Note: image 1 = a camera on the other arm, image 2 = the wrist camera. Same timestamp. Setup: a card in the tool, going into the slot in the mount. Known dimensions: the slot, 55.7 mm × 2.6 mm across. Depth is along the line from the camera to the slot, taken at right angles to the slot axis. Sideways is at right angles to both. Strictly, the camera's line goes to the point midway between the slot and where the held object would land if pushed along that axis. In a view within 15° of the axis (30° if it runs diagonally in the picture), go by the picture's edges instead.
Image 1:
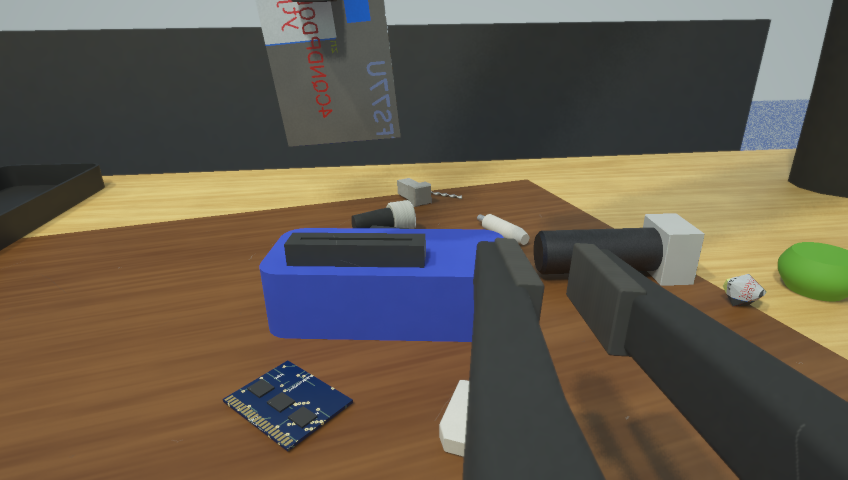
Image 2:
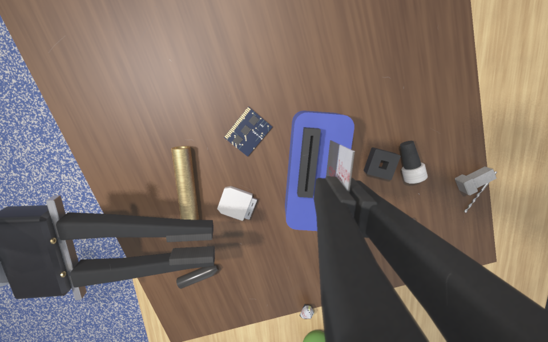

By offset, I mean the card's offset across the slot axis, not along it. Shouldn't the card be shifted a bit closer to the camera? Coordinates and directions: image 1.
Yes
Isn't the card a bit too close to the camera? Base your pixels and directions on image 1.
No
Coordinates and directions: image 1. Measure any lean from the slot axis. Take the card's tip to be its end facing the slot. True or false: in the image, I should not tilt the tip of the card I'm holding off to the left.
False
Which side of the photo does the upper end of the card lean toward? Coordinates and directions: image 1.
The left.
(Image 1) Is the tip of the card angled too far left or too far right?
Too far right
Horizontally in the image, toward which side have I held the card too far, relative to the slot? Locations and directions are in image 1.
The left.
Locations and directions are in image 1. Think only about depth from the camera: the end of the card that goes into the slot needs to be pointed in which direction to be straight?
Toward the camera
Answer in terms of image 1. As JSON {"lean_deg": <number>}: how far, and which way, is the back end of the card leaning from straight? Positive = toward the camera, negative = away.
{"lean_deg": 3}
